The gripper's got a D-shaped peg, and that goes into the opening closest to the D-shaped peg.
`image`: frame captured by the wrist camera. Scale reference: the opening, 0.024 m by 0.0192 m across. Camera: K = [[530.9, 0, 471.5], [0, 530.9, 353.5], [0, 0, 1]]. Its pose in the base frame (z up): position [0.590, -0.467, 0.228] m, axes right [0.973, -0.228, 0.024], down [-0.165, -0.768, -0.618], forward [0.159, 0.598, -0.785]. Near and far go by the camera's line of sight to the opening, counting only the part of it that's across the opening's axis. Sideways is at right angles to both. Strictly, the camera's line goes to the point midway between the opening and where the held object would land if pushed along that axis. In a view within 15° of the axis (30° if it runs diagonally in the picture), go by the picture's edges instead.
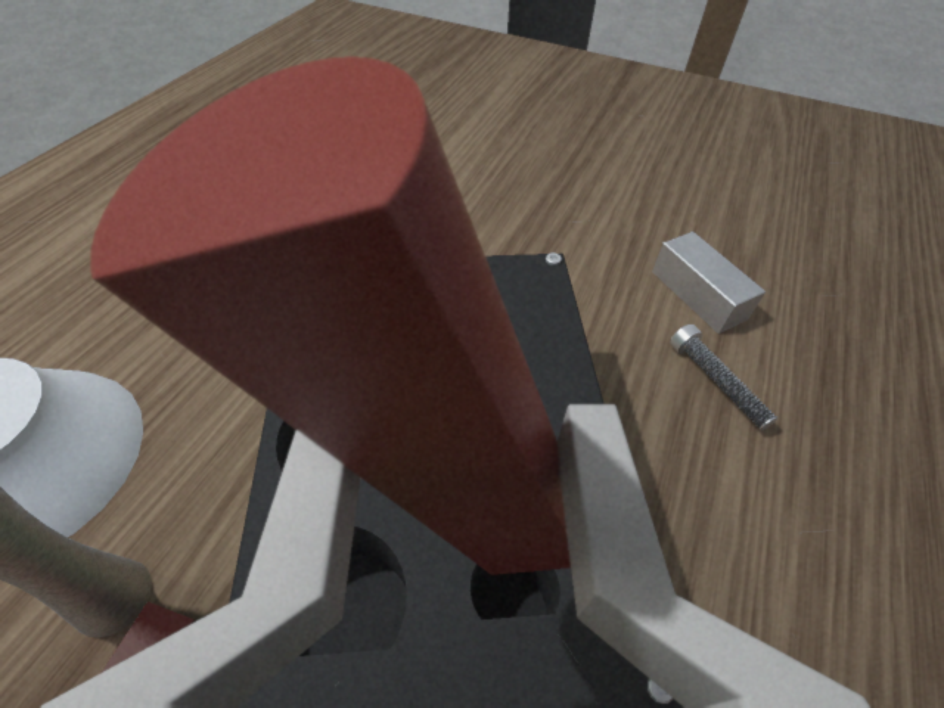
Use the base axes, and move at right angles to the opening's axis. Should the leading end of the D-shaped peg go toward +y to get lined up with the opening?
yes
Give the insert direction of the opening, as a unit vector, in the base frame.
[0.00, 0.00, -1.00]
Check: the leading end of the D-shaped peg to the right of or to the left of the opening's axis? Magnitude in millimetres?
0.6 mm right
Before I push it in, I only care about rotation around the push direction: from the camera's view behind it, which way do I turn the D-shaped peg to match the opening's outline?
Counterclockwise
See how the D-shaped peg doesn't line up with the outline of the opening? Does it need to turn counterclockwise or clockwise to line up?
counterclockwise
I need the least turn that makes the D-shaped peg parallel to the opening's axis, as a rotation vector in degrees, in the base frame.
[-1, 18, 0]
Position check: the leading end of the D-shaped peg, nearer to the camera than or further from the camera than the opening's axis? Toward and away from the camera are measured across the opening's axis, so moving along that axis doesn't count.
nearer
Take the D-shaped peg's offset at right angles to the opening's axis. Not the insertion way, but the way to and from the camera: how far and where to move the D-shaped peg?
1.3 mm farther from the camera
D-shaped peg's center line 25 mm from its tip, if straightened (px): [551, 484]
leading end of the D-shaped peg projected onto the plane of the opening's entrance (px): [515, 593]
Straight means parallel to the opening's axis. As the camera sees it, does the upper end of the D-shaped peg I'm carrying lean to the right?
No
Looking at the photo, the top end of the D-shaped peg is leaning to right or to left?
left
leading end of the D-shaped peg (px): [534, 536]
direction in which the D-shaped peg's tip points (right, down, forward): [0.28, 0.52, 0.80]
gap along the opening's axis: 43.0 mm
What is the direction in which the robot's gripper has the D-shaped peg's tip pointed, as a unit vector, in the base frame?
[0.32, 0.02, -0.95]
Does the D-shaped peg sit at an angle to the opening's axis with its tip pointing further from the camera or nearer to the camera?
further
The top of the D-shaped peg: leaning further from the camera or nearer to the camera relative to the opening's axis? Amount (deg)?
12 deg nearer
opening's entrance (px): [515, 587]
